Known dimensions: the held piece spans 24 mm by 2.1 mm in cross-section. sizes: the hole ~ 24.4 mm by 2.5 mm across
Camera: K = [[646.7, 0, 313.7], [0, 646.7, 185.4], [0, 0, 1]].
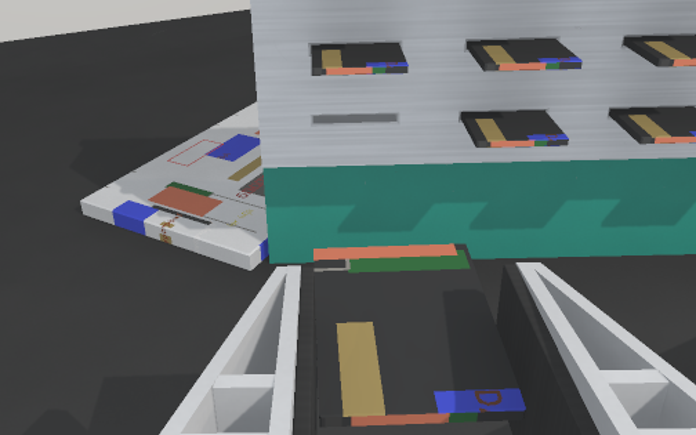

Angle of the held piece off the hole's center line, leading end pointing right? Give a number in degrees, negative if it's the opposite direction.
-1
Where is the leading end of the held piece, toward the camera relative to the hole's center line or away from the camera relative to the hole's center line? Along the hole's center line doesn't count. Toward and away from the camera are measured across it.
toward
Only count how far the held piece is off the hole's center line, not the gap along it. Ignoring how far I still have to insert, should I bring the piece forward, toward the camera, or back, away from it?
I should bring it back.
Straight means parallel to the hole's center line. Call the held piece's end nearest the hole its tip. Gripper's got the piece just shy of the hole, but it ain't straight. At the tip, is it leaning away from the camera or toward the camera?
Toward
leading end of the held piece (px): (389, 250)
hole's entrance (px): (355, 119)
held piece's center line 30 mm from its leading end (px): (419, 404)
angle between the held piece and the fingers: 6°
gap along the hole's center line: 88.2 mm
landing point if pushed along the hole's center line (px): (356, 73)
